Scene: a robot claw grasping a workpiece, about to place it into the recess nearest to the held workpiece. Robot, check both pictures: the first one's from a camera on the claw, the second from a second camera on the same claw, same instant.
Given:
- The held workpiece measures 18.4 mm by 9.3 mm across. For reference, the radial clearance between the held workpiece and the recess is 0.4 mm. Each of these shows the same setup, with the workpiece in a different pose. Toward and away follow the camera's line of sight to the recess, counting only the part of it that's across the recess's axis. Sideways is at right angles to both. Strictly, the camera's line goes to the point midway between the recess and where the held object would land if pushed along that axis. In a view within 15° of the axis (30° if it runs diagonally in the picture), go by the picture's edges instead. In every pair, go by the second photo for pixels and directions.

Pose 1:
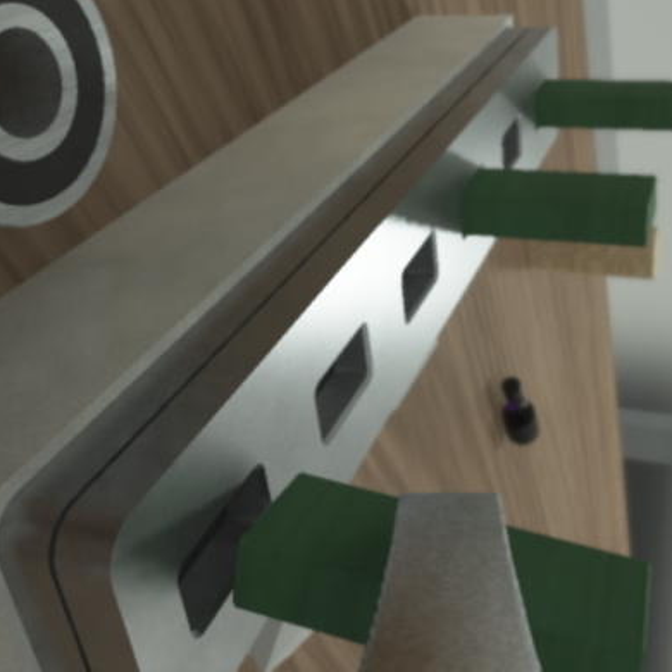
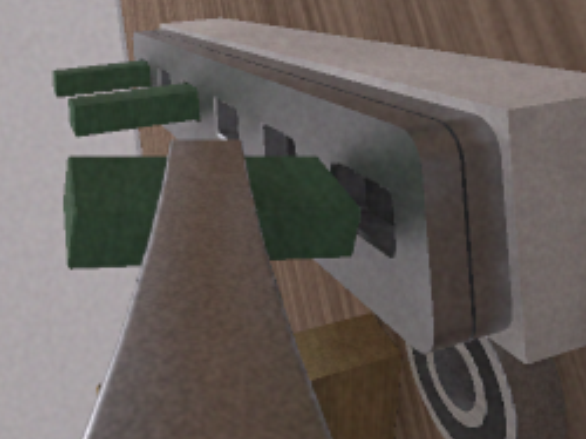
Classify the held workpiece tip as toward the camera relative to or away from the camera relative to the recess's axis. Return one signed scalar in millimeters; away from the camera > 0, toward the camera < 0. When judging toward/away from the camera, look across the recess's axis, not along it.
2.7
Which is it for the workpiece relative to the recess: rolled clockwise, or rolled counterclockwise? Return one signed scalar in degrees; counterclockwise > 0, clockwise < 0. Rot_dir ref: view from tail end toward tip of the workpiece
-13.9
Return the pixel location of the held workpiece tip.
(334, 203)

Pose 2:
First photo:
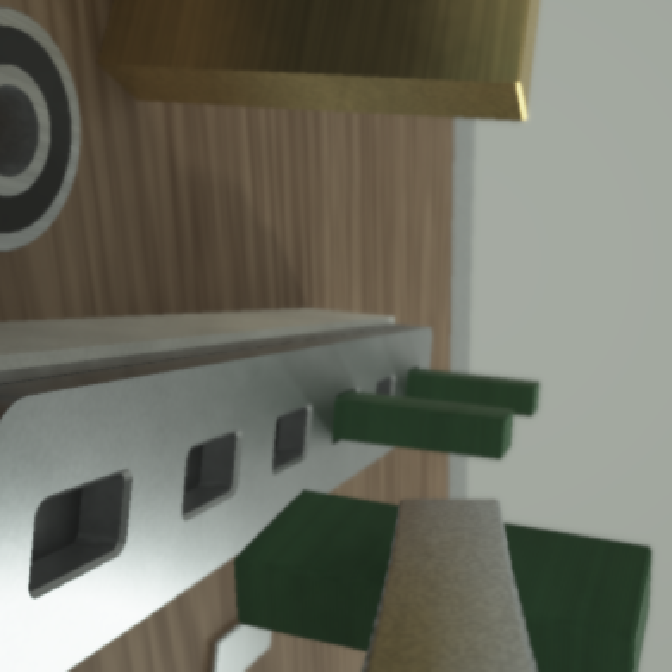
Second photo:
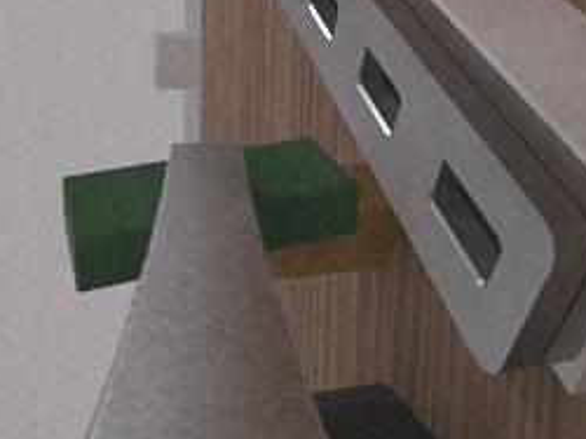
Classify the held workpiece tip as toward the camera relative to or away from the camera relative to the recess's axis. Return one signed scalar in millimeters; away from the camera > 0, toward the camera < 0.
3.9
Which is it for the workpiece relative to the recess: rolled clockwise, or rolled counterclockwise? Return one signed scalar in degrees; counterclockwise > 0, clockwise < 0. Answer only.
15.6
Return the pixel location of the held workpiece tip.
(333, 181)

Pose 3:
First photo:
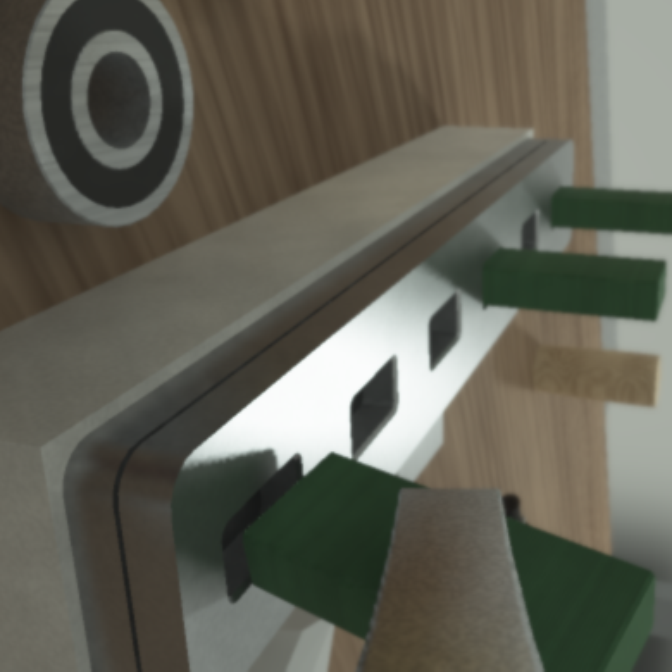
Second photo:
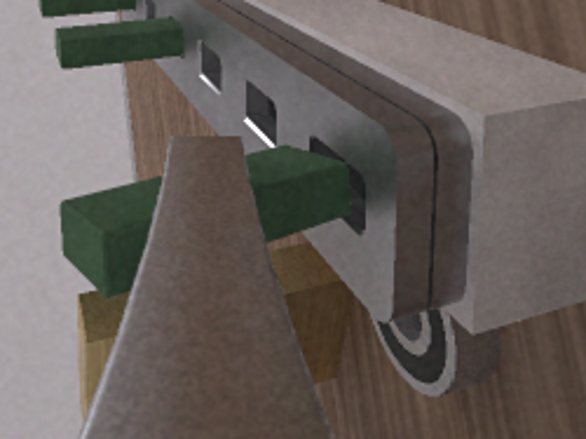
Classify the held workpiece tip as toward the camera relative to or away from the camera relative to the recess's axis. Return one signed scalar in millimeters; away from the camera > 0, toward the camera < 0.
2.4
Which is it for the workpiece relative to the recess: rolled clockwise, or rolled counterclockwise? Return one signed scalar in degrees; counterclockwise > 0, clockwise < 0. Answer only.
10.5
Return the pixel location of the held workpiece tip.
(316, 177)

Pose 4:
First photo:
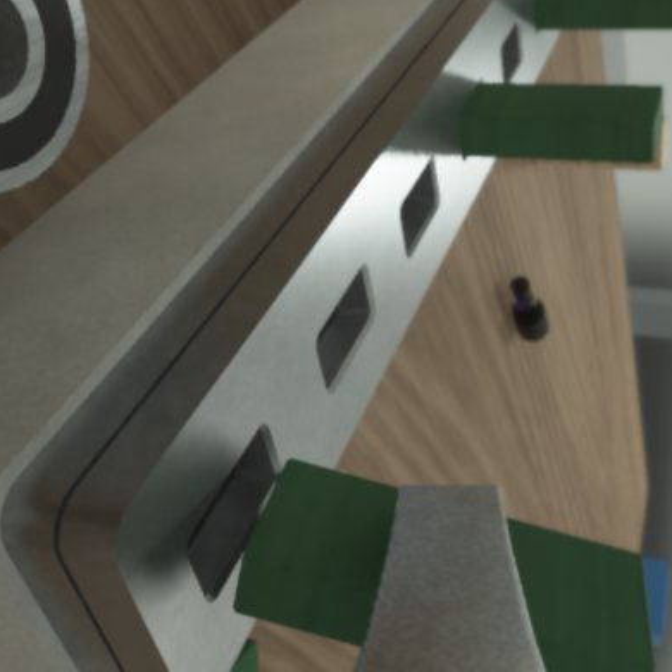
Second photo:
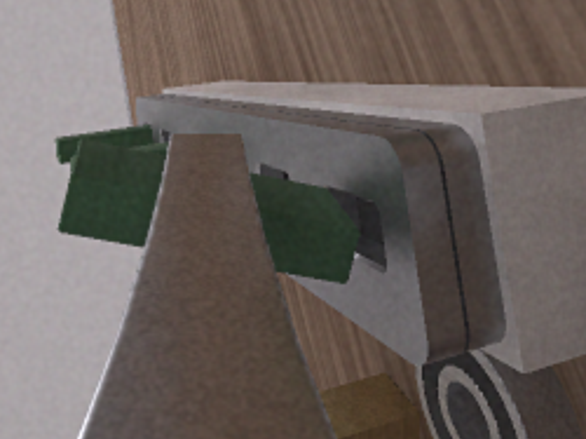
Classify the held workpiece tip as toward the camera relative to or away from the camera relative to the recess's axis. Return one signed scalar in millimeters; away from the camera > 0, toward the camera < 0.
-2.2
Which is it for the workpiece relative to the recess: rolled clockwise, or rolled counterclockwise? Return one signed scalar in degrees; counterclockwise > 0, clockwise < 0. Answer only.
-13.0
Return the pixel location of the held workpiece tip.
(336, 232)

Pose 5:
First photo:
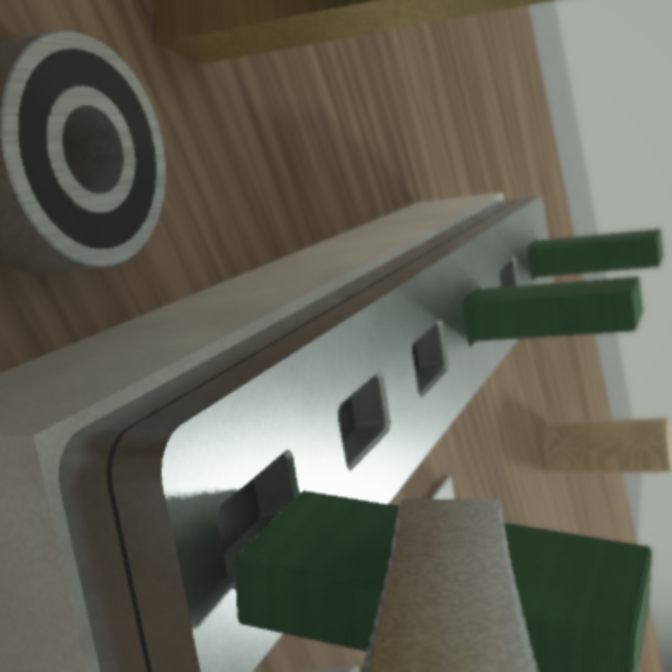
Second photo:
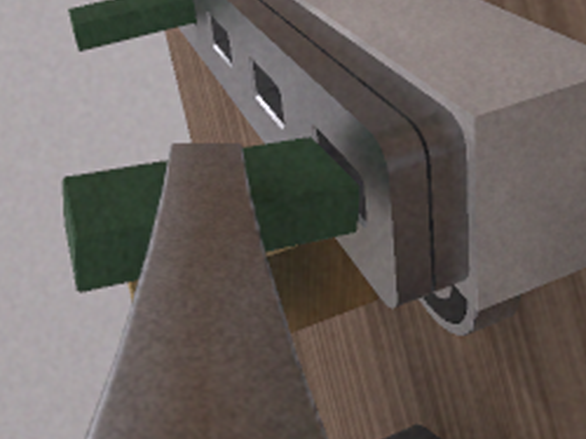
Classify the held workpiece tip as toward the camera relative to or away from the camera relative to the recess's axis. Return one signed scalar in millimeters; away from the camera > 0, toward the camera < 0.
-5.6
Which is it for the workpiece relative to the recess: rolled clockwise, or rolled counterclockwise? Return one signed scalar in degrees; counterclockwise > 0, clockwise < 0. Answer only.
1.8
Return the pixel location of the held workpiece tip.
(333, 181)

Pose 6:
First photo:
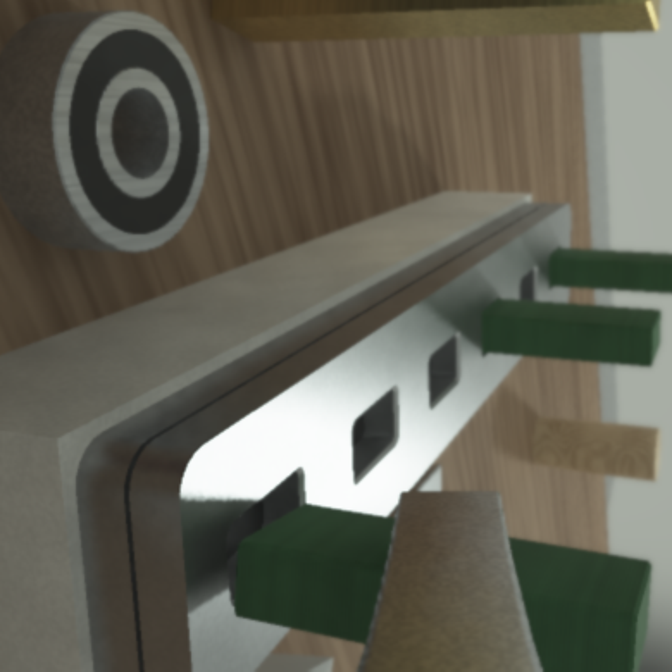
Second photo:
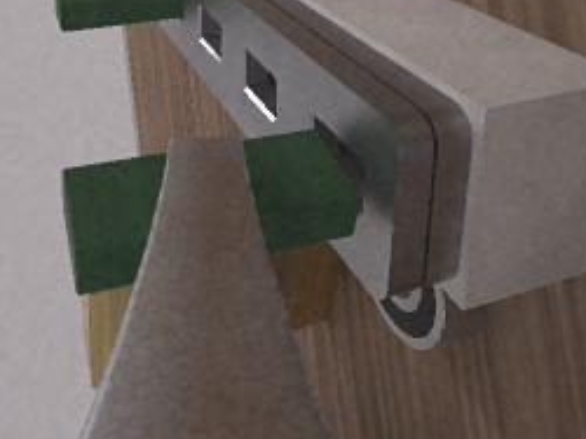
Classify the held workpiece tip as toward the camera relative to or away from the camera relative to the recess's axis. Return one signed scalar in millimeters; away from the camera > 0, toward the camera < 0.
-4.2
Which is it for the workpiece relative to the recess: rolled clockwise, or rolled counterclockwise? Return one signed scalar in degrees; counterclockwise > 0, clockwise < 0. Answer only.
-10.6
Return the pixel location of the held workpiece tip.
(333, 179)
